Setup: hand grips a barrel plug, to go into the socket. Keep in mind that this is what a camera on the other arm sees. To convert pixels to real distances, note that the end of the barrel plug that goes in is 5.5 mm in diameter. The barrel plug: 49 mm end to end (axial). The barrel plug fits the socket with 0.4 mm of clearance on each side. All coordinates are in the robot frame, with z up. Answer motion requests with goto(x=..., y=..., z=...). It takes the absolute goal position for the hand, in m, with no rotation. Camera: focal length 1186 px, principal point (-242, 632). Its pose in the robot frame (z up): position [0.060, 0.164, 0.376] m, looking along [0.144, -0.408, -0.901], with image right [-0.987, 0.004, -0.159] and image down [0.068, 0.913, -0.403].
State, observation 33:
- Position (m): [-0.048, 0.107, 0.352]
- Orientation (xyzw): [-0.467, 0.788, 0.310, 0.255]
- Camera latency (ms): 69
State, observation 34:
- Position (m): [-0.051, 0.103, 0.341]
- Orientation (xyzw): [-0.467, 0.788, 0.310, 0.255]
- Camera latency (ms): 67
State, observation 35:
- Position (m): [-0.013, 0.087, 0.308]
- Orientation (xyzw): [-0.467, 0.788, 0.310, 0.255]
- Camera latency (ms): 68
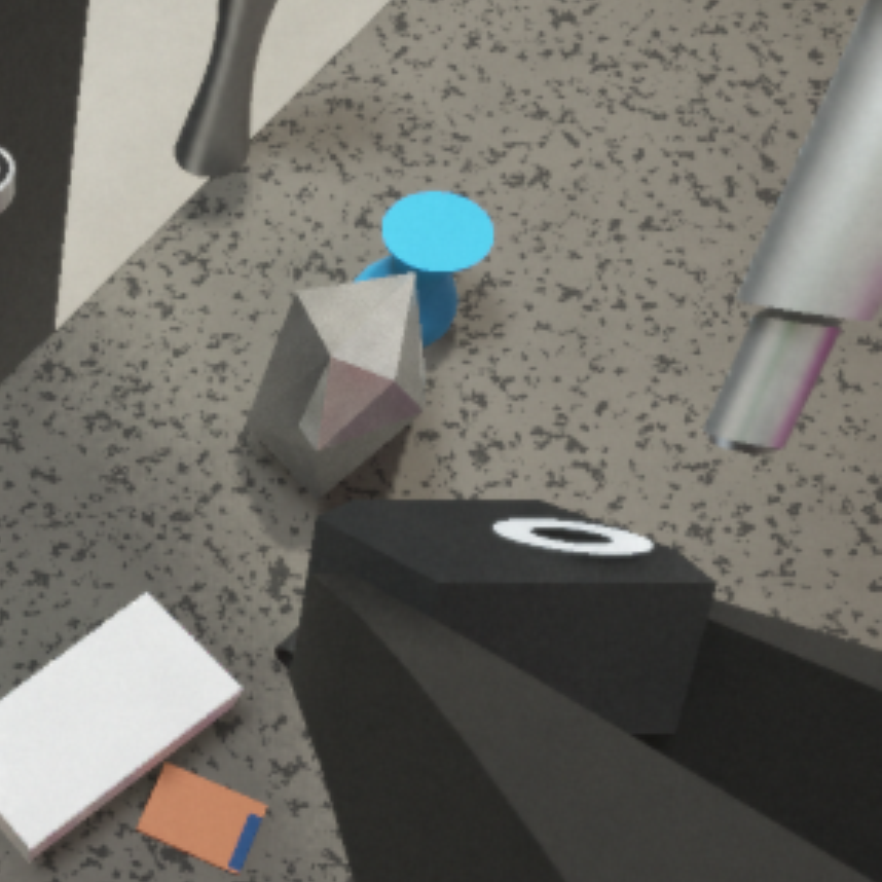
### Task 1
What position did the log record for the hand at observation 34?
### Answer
[-0.051, 0.103, 0.341]
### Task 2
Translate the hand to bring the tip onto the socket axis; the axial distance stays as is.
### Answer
goto(x=-0.004, y=0.083, z=0.305)
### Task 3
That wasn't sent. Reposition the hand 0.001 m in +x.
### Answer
goto(x=-0.012, y=0.087, z=0.308)
